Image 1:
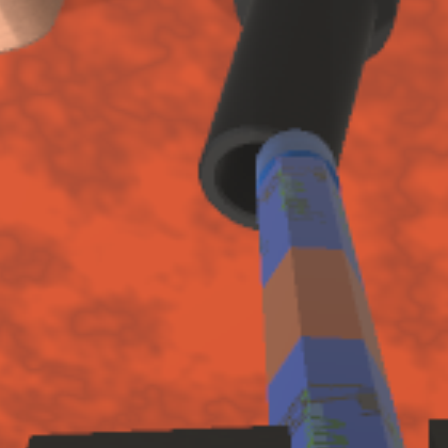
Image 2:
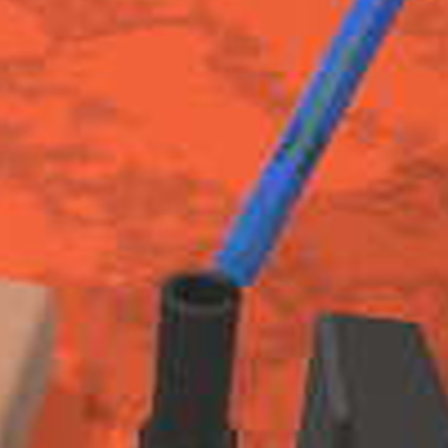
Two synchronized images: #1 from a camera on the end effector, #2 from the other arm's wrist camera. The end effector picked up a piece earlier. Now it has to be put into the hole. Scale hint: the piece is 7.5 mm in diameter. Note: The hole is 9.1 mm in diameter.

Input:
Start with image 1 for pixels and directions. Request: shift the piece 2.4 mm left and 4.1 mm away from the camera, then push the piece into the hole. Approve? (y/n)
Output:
No. Tilt the piece's rear end 3.4° left and 31.6° away from the camera, pivoting on its leading end. Then make that move, and guide it straight in.
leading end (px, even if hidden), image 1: (294, 167)
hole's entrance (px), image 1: (264, 182)
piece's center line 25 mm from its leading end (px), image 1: (301, 213)
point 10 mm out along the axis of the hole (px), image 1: (244, 249)
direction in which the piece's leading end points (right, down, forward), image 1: [0.00, -0.20, 0.98]
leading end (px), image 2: (230, 279)
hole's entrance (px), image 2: (201, 290)
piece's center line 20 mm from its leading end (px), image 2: (289, 167)
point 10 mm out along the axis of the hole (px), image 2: (205, 236)
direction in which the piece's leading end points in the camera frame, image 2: [-0.46, 0.87, 0.20]
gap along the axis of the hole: 1.6 mm
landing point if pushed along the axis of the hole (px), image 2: (229, 287)
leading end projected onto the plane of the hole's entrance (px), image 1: (297, 157)
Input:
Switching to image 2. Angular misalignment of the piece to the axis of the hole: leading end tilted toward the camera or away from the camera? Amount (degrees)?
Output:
23.0° toward
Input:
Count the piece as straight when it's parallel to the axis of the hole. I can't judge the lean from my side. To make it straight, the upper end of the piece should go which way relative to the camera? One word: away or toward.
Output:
toward
